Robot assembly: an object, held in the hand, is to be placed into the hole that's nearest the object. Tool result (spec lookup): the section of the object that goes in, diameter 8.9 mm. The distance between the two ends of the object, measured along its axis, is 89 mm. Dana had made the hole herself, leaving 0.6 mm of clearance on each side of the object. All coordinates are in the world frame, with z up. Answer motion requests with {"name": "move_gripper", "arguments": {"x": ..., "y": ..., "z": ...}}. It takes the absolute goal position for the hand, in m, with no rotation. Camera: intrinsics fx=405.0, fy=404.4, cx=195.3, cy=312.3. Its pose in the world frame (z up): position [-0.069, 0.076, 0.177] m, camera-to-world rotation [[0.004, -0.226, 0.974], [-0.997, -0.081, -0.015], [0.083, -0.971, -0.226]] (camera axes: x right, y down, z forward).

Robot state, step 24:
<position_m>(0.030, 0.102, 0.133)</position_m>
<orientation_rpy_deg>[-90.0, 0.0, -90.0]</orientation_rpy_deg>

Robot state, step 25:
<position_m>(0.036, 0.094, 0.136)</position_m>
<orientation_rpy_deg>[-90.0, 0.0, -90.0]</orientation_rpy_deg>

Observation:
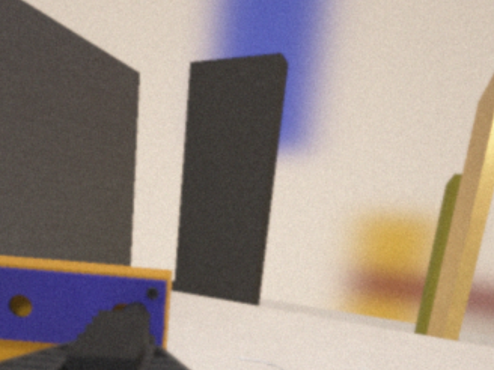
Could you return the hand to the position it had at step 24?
{"name": "move_gripper", "arguments": {"x": 0.030, "y": 0.102, "z": 0.133}}
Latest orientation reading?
[-90.0, 0.0, -90.0]
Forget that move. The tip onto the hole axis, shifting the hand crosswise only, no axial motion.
{"name": "move_gripper", "arguments": {"x": 0.036, "y": 0.100, "z": 0.134}}
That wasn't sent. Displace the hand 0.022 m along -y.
{"name": "move_gripper", "arguments": {"x": 0.036, "y": 0.072, "z": 0.136}}
